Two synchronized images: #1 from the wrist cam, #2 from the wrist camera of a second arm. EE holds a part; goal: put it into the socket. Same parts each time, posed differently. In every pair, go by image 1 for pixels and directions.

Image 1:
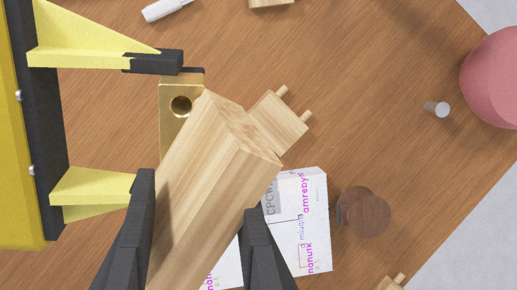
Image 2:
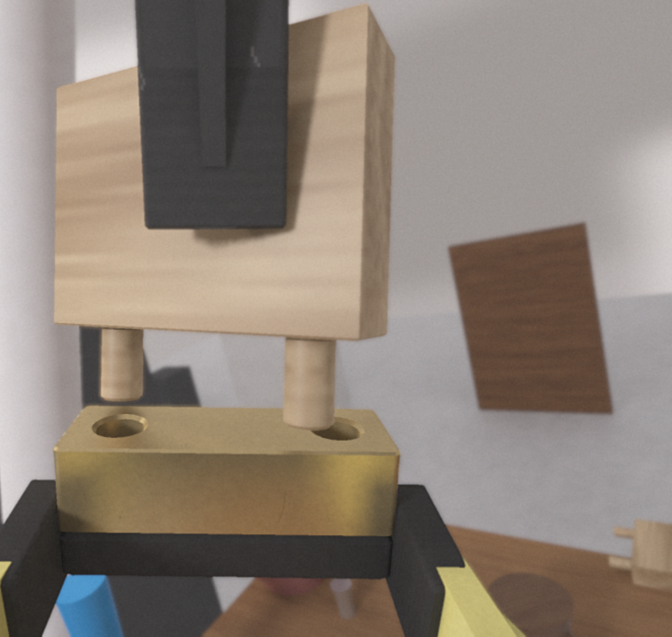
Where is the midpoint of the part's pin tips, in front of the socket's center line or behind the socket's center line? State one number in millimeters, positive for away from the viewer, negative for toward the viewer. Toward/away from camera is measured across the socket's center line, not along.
-4
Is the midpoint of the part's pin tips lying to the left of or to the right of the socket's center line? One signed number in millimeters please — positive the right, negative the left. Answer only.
-1
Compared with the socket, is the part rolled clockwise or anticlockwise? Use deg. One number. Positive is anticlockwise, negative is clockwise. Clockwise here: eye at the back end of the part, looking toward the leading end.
-29
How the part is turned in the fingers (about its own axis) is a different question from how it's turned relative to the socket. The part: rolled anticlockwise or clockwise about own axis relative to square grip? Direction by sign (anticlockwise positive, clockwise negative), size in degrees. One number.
-29
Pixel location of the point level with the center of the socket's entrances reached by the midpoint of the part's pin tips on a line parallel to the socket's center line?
[179, 140]

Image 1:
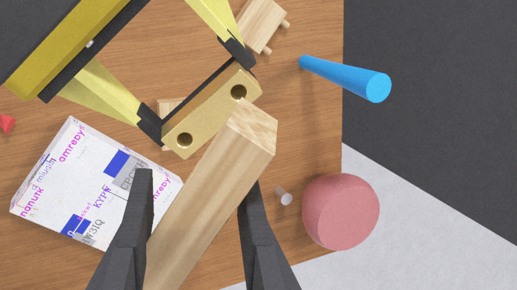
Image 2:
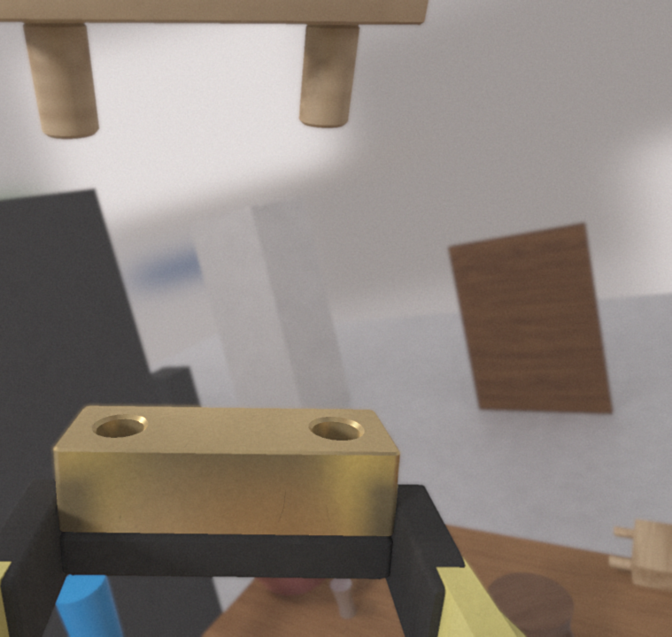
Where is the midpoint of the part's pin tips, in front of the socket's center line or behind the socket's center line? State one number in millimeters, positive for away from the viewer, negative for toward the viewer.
-4
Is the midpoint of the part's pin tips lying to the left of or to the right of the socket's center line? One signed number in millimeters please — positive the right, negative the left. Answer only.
+1
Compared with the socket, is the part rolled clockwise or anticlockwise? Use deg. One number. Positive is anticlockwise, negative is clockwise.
+15
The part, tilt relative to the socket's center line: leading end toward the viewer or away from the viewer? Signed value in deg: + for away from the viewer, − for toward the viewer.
+16
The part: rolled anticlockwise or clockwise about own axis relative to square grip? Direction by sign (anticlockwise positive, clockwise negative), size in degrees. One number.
-31
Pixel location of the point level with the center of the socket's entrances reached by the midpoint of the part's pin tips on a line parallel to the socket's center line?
[212, 108]

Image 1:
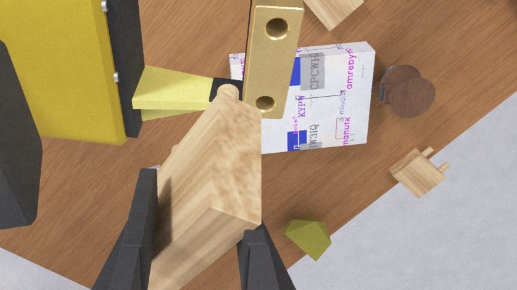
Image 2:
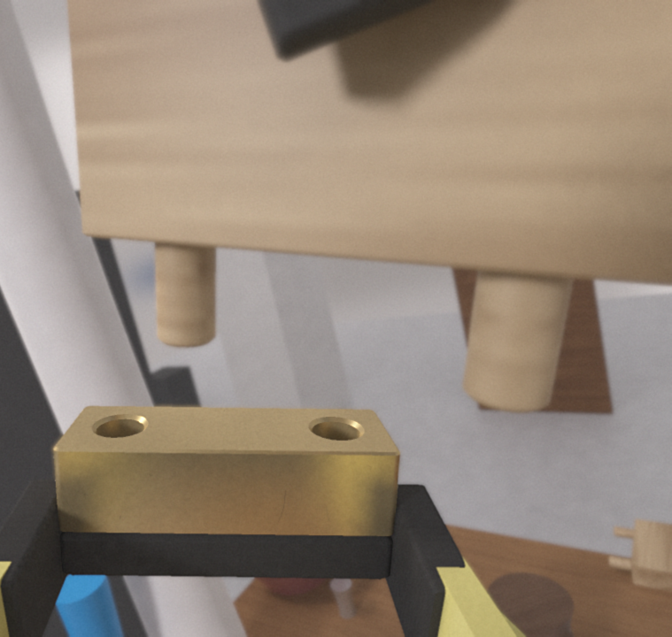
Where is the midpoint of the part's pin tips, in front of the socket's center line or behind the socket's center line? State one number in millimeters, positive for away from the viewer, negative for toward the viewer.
+9
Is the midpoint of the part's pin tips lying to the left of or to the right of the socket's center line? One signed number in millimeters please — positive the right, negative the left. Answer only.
-26
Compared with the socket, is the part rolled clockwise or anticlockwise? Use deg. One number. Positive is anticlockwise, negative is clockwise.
-27
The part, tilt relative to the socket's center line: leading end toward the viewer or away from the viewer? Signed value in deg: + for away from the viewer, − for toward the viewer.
0
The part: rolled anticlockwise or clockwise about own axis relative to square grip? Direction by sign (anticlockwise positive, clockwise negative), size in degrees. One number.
-27
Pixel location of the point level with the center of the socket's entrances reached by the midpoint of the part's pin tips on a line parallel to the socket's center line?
[205, 88]

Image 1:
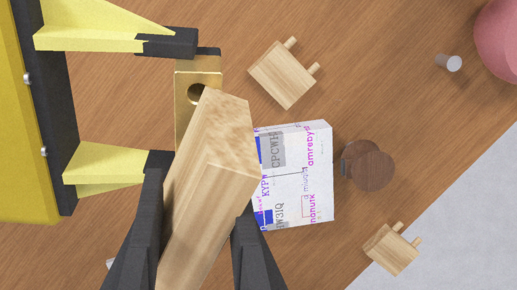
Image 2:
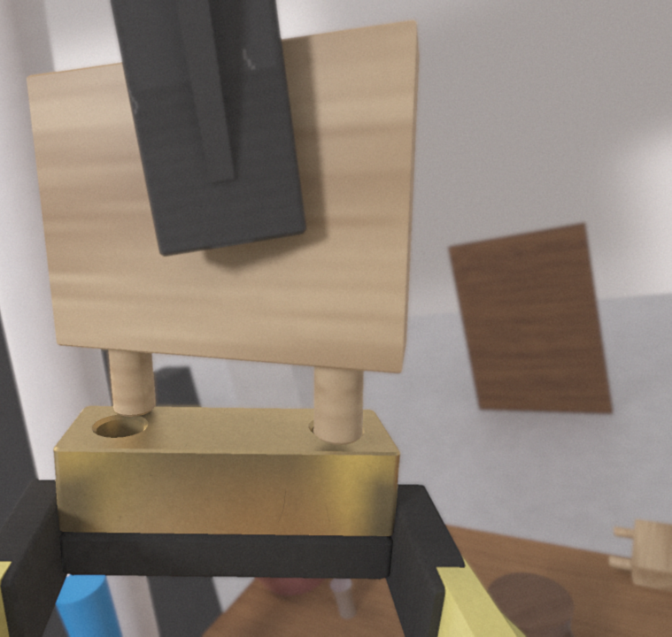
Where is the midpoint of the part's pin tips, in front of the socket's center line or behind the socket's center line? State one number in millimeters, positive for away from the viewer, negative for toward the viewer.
0
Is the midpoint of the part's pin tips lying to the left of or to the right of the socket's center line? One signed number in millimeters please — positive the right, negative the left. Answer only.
0
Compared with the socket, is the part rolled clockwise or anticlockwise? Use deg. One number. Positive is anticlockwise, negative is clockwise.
-20
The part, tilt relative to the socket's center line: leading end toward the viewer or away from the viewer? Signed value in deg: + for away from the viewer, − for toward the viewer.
+2
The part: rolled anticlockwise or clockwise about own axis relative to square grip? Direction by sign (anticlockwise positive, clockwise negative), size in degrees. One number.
-20
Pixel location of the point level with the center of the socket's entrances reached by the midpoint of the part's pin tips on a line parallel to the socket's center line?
[197, 135]

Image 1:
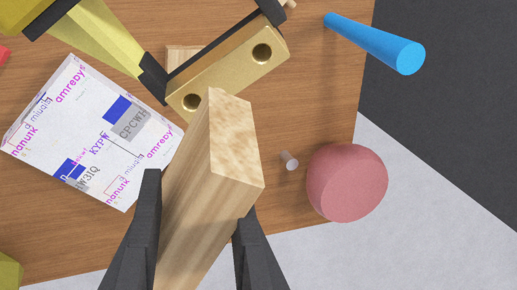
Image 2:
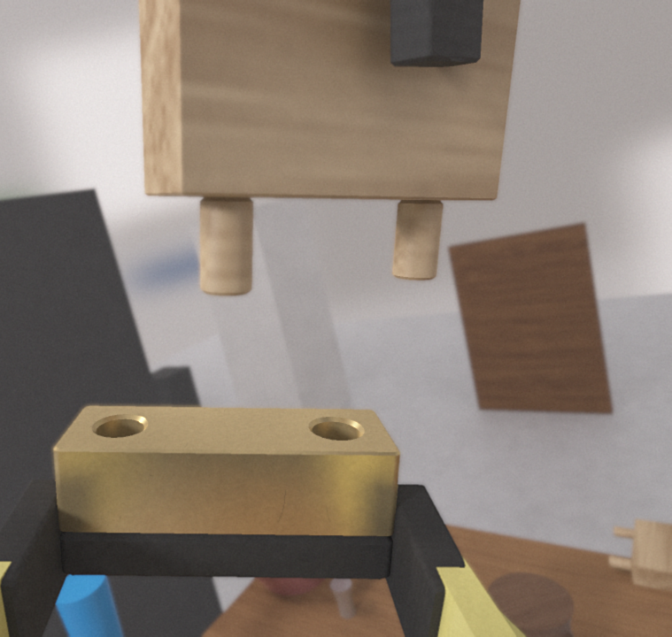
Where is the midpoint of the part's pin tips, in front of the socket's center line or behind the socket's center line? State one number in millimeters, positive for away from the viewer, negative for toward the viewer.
+10
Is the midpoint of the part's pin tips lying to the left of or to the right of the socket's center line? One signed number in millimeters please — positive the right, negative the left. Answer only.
-13
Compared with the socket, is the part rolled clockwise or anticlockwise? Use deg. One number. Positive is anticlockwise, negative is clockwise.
+27
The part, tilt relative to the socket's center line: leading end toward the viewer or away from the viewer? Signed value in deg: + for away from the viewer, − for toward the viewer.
0
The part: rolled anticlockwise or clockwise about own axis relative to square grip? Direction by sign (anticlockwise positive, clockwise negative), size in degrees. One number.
-22
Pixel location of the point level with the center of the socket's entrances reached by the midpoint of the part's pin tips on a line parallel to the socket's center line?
[197, 100]
